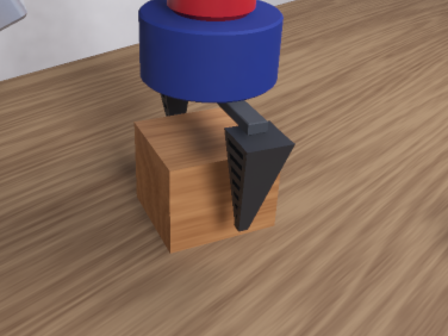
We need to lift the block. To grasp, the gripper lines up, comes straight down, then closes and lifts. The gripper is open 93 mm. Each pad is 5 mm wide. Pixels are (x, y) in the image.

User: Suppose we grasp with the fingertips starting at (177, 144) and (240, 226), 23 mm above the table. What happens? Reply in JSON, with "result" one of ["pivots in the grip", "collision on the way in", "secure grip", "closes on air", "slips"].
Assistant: {"result": "secure grip"}
